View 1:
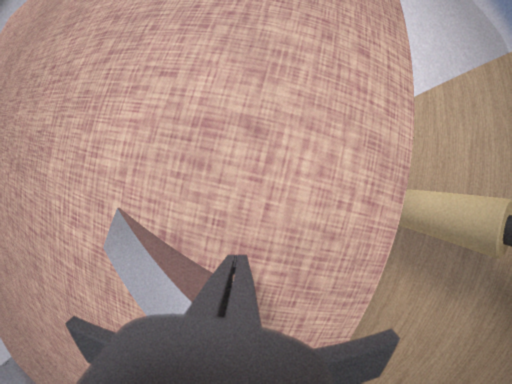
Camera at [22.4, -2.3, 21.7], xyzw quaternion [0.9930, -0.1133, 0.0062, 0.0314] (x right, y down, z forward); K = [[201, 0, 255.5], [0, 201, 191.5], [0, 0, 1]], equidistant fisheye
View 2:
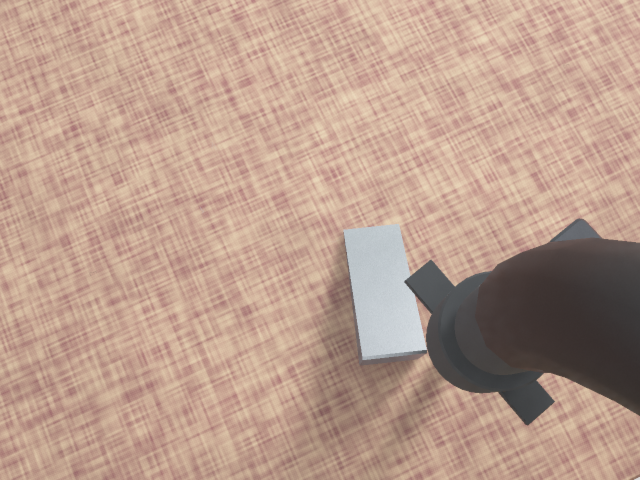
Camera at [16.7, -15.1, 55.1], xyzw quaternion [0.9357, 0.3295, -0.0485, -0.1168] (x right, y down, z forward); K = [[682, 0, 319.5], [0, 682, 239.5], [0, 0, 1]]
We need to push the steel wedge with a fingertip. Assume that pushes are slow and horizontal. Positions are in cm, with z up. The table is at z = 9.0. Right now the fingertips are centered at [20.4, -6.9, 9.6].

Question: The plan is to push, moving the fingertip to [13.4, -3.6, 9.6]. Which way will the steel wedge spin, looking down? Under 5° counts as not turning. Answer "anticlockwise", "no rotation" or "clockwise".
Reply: anticlockwise

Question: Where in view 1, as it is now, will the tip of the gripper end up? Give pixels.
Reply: [131, 228]

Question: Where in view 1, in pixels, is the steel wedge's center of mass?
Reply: [164, 284]

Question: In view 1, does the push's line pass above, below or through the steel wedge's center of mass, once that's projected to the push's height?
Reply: Above it

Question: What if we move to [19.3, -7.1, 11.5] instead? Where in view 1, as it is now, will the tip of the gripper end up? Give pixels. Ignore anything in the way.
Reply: [216, 276]

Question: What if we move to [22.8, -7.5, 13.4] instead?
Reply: [284, 288]
